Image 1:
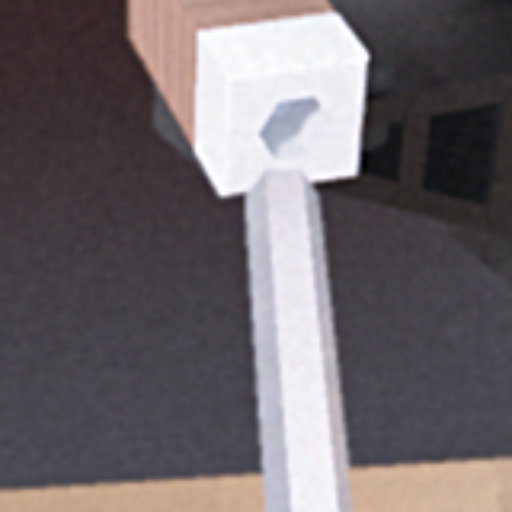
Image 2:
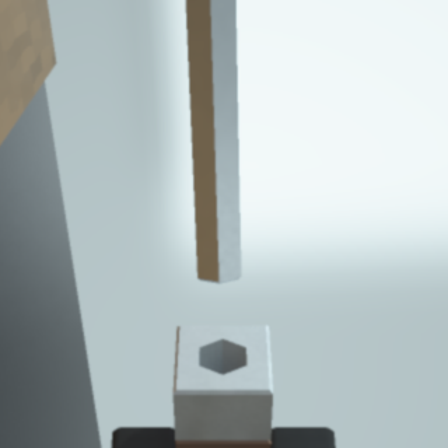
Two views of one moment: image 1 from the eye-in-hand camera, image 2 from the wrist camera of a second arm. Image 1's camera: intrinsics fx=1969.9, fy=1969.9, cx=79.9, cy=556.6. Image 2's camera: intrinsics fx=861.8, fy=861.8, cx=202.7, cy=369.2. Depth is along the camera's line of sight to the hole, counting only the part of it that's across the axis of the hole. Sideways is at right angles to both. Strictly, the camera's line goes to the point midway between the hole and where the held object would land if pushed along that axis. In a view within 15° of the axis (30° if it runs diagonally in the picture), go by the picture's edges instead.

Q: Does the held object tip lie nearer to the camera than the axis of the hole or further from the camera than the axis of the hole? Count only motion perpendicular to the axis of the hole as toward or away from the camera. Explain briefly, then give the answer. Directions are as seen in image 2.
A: Image 2: tip at [219, 276], hole at [222, 356]
Image 1: tip at [281, 193], hole at [294, 128]
Let g be the gap along the axis, d the offset away from image 2's camera, and s the offset to the right in image 2
s ≈ -0.4 mm
In image 2 it looks 9.6 mm out along the axis: 0.75 g + 0.66 d = 9.6
In image 1 it looks 3.8 mm out along the axis: 0.59 g - 0.42 d - 0.69 s = 3.8
Solving: g = 9.0 mm, d = 4.3 mm
=> further
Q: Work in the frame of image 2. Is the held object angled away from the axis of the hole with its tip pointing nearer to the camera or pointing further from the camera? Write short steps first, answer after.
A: If it were straight, the held object would be seen about 54° from end-on
It's seen about 70° from end-on
Its rear end leans 70 - 54 = 16° further from the camera, so its tip points nearer to the camera
=> nearer
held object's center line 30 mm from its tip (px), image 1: [301, 423]
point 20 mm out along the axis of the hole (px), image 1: [375, 252]
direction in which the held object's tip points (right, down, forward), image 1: [0.02, -0.69, 0.72]
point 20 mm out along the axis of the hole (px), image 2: [222, 216]
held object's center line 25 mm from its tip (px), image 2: [212, 55]
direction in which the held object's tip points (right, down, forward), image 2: [0.04, 0.90, 0.44]
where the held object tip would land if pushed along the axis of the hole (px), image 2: [219, 334]
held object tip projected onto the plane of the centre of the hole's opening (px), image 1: [248, 139]
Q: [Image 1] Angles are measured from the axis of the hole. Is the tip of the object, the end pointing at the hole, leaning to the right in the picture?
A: Yes
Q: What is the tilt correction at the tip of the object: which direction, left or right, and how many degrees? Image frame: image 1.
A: Left, 14°
